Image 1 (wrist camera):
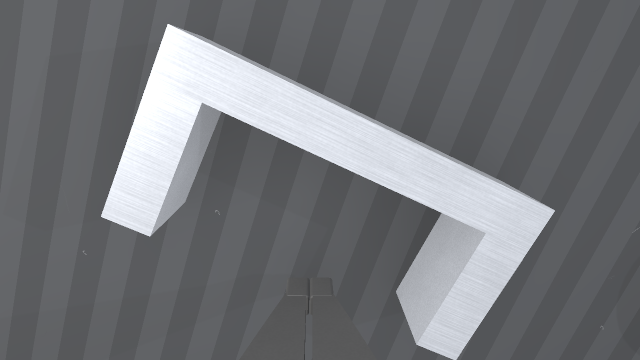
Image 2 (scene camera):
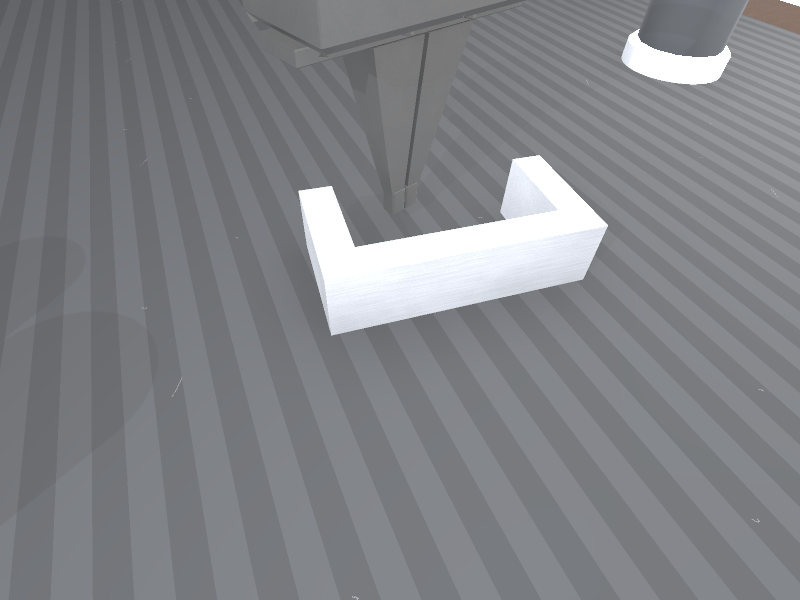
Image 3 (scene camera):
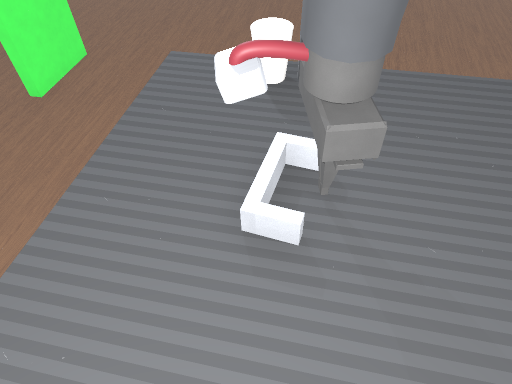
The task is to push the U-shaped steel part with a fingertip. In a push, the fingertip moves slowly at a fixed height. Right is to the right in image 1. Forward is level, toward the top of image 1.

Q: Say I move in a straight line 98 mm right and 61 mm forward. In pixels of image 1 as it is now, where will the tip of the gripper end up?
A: (569, 137)

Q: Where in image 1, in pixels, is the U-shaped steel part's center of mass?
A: (340, 172)

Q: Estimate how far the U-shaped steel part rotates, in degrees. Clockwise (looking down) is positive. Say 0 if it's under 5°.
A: -31

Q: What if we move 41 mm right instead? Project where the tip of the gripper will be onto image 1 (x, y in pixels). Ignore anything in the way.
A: (409, 285)
